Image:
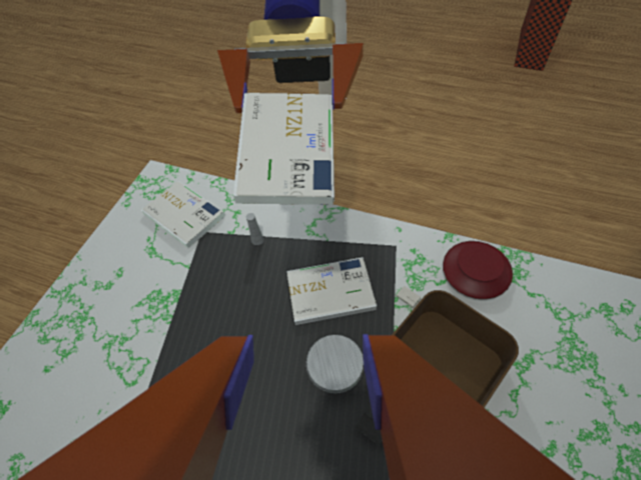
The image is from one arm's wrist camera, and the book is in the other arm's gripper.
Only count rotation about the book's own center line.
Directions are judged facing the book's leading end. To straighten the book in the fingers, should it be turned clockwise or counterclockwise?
Counterclockwise

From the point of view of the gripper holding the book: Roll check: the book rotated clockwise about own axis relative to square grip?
No
